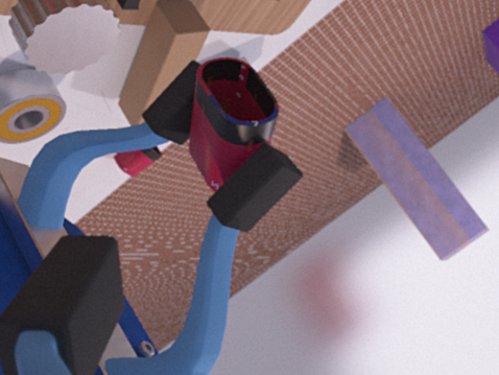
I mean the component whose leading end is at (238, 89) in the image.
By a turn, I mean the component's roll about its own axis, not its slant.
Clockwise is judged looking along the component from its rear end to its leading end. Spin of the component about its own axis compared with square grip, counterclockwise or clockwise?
Counterclockwise

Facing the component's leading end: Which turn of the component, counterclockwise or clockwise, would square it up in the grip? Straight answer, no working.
Counterclockwise
